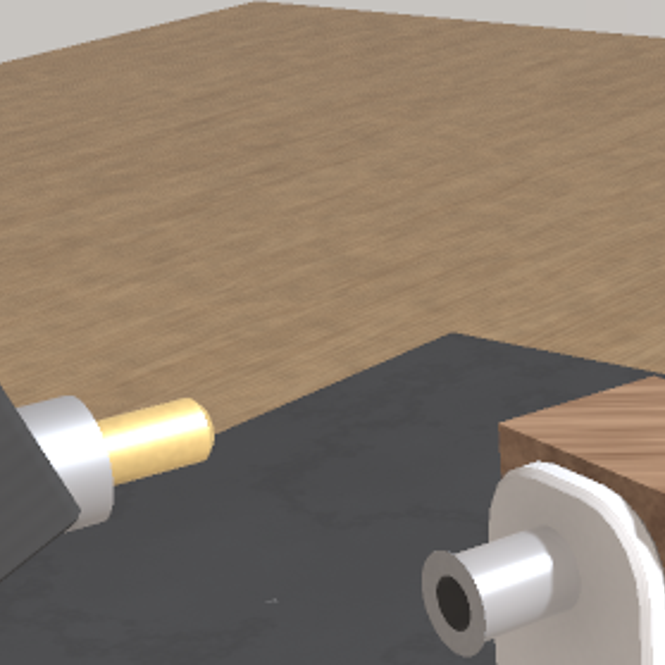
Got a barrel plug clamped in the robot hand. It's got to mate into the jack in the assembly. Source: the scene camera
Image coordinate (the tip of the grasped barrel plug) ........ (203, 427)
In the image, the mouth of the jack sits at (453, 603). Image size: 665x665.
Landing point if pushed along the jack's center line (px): (461, 354)
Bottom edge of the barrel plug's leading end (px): (209, 448)
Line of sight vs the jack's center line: 60 deg
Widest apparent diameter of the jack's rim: 59 px
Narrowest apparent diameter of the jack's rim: 30 px
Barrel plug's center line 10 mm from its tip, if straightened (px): (96, 457)
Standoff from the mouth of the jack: 27 mm
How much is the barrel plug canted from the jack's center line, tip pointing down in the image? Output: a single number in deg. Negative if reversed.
1
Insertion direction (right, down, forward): [0.80, -0.26, 0.53]
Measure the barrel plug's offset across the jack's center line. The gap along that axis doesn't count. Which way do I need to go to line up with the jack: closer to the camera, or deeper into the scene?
Deeper into the scene.
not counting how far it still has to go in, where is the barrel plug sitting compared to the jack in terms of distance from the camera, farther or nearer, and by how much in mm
nearer, 15 mm
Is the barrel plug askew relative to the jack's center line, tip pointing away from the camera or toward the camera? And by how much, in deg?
Toward, 1 deg
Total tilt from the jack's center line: 1 deg
